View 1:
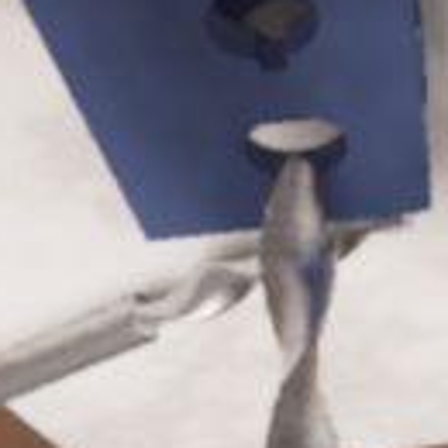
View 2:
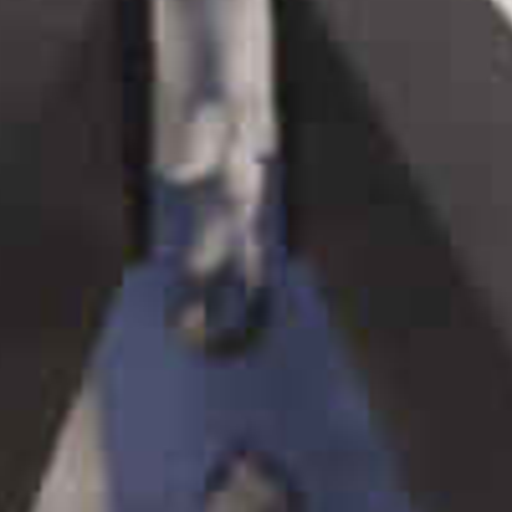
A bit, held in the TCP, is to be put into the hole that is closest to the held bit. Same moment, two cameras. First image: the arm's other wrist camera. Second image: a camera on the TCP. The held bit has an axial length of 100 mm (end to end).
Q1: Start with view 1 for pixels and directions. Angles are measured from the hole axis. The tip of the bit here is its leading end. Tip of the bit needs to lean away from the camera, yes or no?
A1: Yes

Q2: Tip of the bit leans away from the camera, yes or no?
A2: No
